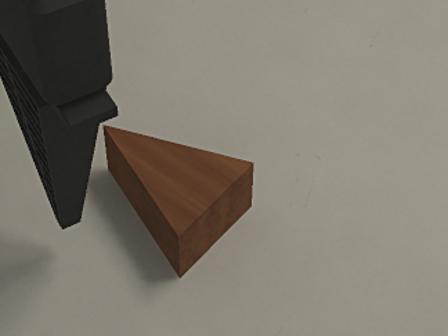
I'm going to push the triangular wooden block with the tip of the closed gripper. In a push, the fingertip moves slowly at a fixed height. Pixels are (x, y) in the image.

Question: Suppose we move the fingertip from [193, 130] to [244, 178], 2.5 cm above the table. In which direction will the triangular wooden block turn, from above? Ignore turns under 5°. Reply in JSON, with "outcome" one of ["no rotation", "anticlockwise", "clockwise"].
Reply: {"outcome": "clockwise"}
